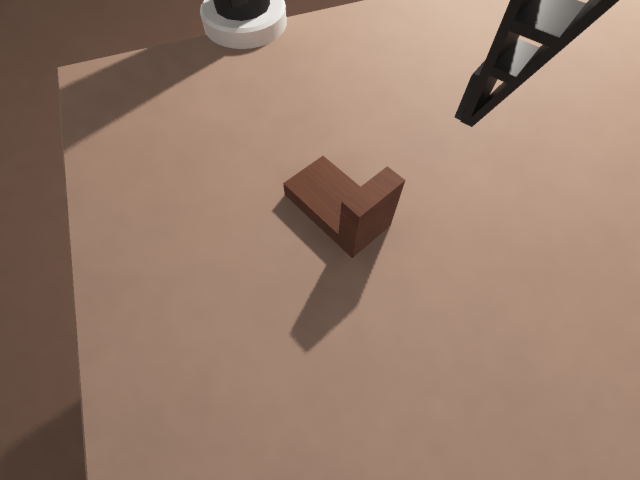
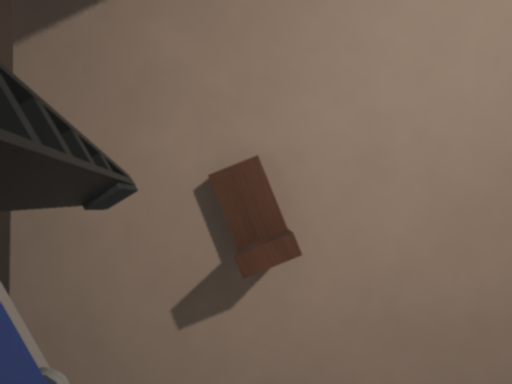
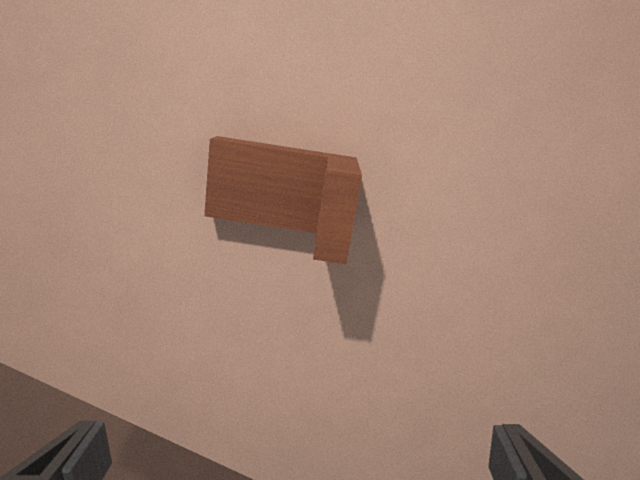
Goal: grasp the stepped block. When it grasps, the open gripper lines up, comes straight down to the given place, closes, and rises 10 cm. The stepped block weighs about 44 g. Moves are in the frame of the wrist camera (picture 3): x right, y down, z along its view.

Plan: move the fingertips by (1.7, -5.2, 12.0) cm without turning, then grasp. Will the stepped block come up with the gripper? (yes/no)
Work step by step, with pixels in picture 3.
Open fingertips: (250, 237) and (436, 236)
Their height above the table: 2.9 cm
Way in: clear.
The fingers overlap it by 2.6 cm from their tips.
Width at the pads: 1.5 cm
Once gripped, the pads press on it head-on.
Weight: about 44 g
Center of mass: (299, 193), 2.7 cm horizontally from the middle of where it's gripped
The pads can hold that.
Answer: yes

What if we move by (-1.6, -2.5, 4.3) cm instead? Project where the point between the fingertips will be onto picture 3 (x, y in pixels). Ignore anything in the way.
(256, 314)

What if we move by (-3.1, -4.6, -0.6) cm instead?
(162, 259)
